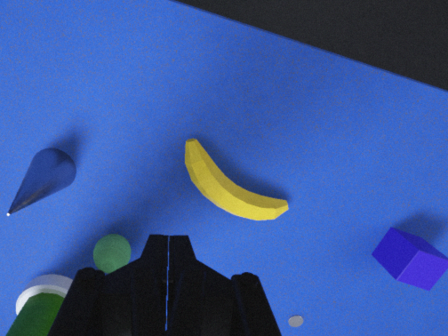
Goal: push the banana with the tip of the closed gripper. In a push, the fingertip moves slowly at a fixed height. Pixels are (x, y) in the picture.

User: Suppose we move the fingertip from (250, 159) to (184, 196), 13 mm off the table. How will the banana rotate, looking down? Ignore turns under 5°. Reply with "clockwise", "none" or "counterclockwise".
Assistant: counterclockwise
